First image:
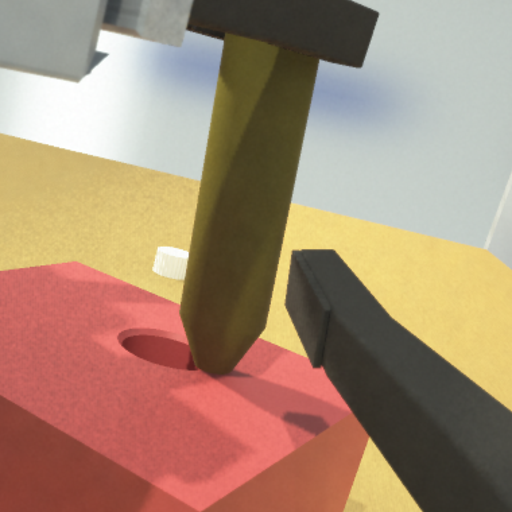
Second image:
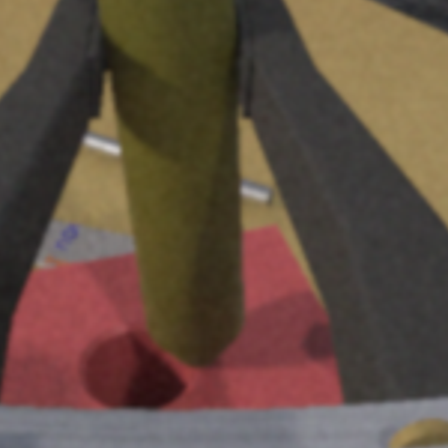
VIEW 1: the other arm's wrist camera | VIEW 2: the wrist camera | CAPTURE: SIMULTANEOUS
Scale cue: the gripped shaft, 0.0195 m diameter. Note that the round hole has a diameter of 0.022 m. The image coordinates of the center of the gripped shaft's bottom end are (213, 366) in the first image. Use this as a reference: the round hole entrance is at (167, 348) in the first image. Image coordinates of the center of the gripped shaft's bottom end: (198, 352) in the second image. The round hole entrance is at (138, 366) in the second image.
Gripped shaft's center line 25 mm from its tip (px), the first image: (232, 262)
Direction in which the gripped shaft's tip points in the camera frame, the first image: [-0.12, 0.95, 0.29]
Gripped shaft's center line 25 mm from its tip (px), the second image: (191, 273)
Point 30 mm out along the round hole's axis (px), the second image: (131, 263)
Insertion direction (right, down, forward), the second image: [0.02, 0.87, 0.50]
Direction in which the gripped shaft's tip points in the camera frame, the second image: [0.07, 0.84, 0.54]
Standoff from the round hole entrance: 0.5 mm
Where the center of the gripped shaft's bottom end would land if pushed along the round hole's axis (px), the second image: (198, 353)
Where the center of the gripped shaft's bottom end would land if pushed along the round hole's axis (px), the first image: (212, 368)
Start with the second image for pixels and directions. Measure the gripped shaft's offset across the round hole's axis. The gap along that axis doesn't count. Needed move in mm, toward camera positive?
2.9 mm
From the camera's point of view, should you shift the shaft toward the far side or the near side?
The near side
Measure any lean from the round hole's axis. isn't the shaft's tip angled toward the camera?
no
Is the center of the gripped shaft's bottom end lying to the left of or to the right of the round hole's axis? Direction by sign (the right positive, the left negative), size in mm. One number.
12.4
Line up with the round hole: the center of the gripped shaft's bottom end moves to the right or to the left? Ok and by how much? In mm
12.4 mm left
